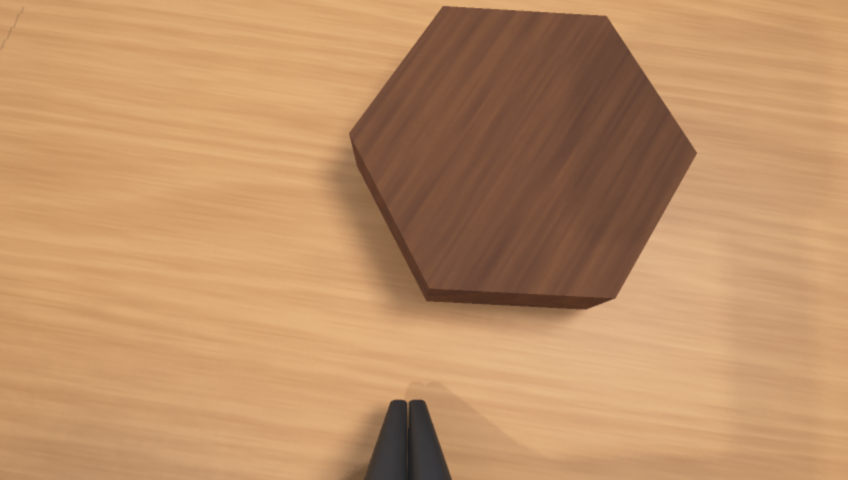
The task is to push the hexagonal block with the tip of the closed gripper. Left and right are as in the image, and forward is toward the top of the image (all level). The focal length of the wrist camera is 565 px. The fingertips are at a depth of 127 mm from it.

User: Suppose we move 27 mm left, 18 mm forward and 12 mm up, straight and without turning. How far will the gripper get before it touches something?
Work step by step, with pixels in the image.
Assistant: Path of the gripper's tip: [407, 415] to [278, 331]
Height above the table: 6 mm to 18 mm
Nothing is in the way.
Answer: All the way
